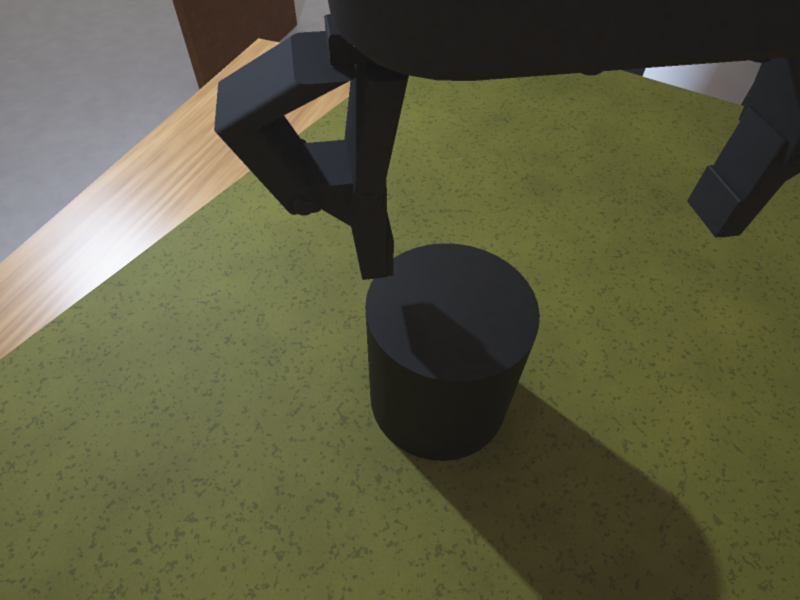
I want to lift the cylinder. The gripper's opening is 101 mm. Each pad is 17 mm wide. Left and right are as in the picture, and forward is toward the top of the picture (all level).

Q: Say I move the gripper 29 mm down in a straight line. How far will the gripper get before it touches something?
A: About 15 mm
